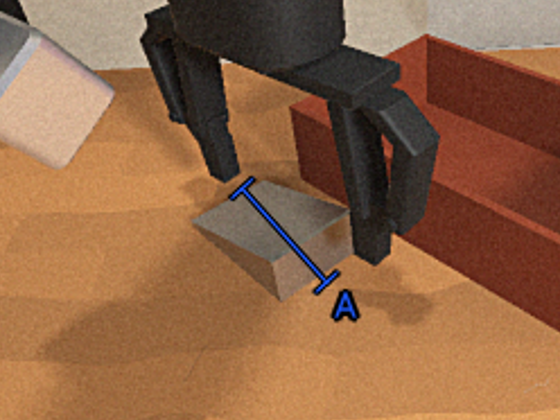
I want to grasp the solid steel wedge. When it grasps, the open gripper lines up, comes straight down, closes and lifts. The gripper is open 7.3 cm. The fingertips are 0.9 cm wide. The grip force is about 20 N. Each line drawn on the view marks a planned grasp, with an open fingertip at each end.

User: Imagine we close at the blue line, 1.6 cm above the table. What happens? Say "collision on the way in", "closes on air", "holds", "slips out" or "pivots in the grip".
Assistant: slips out
